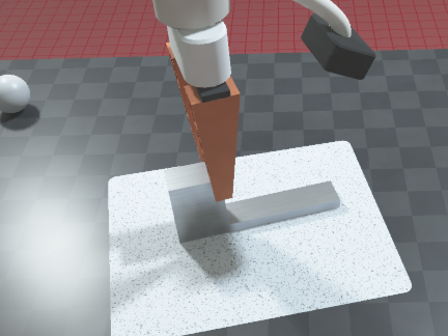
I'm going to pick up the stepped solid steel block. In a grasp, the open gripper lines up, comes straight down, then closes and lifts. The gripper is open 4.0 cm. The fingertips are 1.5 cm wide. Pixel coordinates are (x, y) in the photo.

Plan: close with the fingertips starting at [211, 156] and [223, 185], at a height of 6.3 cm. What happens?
It's held firmly, and lifts cleanly.
